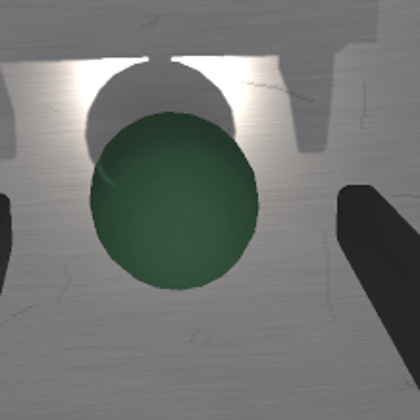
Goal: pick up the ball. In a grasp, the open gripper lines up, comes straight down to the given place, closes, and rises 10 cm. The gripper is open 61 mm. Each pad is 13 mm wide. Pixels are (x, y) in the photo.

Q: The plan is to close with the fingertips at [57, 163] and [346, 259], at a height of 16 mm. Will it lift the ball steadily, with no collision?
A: Yes
